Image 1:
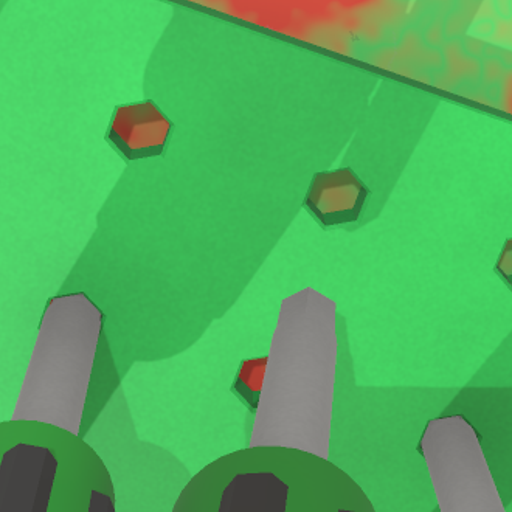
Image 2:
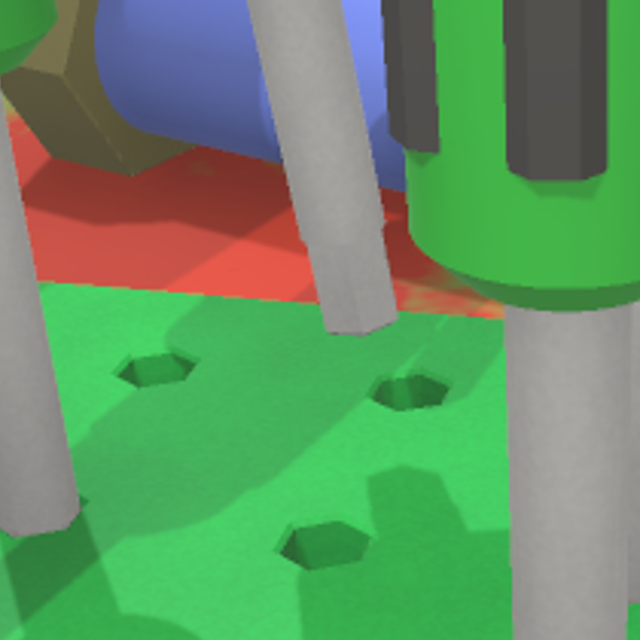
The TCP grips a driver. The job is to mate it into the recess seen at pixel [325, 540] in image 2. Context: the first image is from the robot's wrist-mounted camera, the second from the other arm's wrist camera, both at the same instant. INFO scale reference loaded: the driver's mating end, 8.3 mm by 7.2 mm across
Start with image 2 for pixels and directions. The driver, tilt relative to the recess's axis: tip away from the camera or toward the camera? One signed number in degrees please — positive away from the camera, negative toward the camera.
-2
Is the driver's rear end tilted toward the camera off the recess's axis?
no
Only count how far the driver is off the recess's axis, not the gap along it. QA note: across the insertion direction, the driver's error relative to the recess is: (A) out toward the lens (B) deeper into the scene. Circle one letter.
B
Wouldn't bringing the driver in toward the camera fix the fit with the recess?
Yes
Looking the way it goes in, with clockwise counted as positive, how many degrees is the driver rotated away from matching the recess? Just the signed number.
-19
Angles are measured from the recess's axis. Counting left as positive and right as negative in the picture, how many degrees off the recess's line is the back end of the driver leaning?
7°
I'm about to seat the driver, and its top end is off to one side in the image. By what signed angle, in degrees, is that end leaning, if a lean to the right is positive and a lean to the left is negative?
-7°
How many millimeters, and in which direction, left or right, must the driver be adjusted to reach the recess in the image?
5.5 mm, left
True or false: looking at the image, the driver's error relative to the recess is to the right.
True
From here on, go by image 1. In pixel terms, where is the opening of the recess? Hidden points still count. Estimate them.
[263, 383]
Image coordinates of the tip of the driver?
[308, 314]
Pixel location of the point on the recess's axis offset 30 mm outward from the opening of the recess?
[271, 492]
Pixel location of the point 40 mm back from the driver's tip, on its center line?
[288, 453]
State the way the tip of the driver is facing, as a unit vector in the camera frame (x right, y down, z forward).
[0.09, -0.20, 0.98]
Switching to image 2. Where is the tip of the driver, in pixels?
[362, 321]
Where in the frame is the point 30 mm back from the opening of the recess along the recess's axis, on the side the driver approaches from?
[296, 251]
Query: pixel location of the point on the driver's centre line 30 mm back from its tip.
[299, 23]
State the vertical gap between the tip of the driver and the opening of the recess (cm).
1.44 cm
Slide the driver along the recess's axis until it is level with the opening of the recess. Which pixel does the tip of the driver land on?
[372, 445]
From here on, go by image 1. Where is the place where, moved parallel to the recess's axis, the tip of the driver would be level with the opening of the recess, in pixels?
[302, 274]
